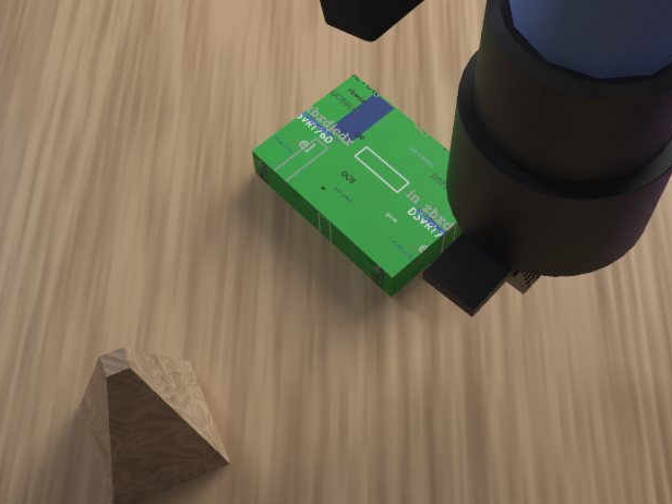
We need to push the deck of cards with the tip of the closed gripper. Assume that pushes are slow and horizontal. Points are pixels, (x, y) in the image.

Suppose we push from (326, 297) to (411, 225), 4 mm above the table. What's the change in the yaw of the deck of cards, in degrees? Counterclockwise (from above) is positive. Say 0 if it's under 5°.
35
